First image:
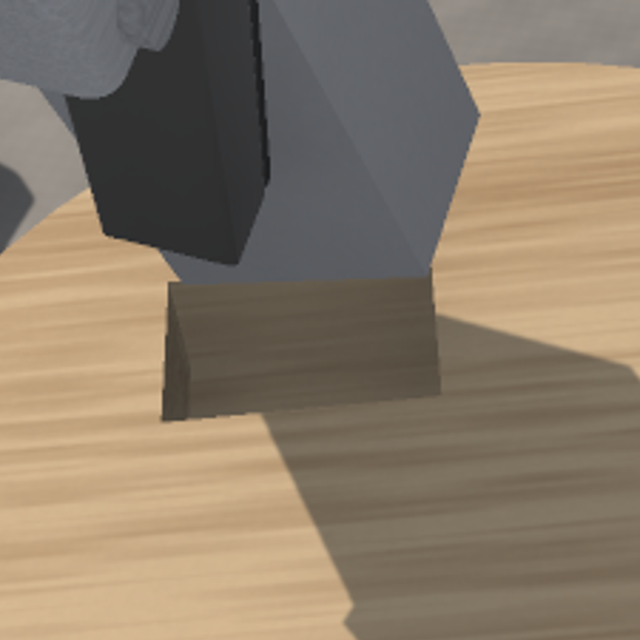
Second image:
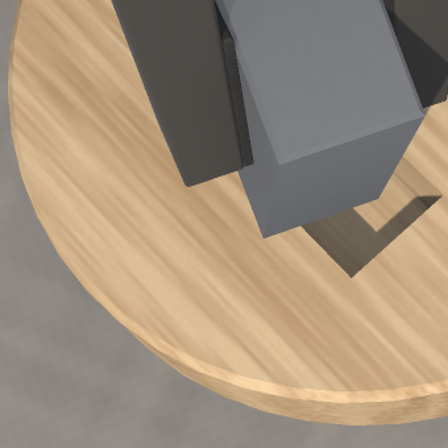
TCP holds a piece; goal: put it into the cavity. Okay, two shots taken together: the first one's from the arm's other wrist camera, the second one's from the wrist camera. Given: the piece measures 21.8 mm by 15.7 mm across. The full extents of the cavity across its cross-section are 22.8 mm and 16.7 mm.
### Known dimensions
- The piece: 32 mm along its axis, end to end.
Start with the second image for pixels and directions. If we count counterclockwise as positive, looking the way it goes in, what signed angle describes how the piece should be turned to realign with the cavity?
21°

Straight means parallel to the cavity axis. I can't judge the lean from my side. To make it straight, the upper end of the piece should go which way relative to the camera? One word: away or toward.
away

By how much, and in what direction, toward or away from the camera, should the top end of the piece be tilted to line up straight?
14° away from the camera

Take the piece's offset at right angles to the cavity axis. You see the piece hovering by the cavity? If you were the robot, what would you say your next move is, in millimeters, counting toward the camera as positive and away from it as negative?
+2 mm

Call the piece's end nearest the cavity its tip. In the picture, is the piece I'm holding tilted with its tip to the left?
Yes

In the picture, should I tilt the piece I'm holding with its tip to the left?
No

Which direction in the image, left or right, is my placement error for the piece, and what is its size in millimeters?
Left, 5 mm

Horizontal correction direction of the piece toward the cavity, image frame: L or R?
R
